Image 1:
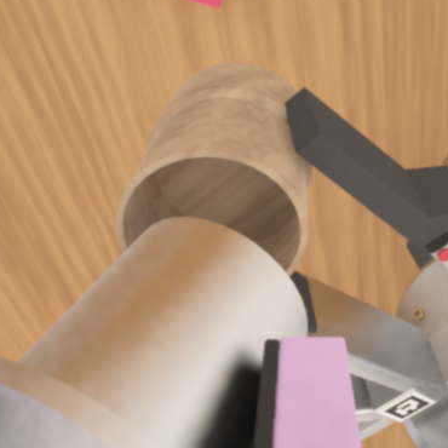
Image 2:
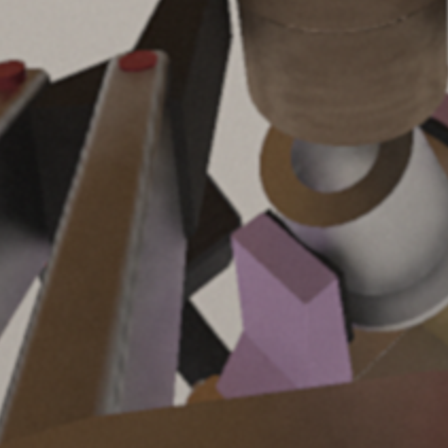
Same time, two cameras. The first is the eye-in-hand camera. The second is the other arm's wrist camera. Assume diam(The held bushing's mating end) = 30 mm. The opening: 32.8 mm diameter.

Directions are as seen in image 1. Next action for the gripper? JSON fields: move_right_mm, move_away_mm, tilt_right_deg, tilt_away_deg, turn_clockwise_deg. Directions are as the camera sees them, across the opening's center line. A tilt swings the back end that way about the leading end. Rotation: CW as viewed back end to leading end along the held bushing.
{"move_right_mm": -3.1, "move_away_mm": 1.8, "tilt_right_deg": 20, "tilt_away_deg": -8, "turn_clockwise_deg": 0}
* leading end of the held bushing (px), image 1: (216, 296)
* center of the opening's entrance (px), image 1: (212, 233)
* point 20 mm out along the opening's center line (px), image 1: (189, 324)
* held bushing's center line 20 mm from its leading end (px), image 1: (130, 426)
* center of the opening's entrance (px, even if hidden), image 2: (347, 71)
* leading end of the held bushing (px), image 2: (334, 146)
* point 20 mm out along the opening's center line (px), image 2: (353, 156)
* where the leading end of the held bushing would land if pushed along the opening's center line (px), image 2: (329, 78)
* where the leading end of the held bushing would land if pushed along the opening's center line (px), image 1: (230, 228)

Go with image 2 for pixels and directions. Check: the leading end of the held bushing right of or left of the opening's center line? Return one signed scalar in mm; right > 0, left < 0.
-3.2

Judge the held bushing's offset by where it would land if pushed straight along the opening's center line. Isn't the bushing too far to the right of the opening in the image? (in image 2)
No

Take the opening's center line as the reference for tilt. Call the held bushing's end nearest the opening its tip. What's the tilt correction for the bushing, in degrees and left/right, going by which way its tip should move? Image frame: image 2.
18° right

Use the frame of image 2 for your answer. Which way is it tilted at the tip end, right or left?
left
